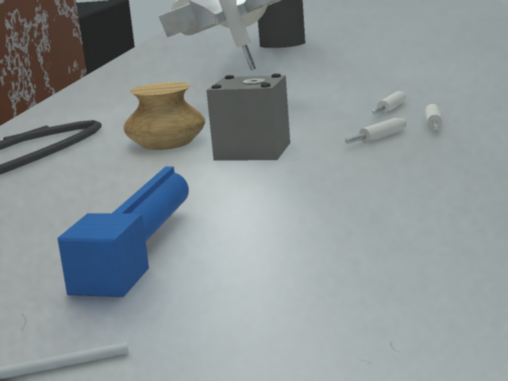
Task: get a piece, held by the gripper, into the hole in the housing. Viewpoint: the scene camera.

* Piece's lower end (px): x=253, y=69
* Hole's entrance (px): x=254, y=80
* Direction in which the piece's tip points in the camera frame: [0.36, 0.89, 0.28]
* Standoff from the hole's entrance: 7.5 mm
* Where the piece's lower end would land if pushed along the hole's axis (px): x=254, y=80
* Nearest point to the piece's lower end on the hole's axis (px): x=253, y=69
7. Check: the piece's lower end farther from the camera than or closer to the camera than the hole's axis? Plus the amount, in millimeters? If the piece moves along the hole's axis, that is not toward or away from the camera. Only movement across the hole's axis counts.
Unclear from this view: probably between 8.0 mm closer and 7.0 mm farther. A closer look or another angle would help.
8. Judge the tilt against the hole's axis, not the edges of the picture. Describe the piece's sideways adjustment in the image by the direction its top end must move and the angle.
Right, 16°
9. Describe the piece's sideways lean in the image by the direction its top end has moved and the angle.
Left, 16°
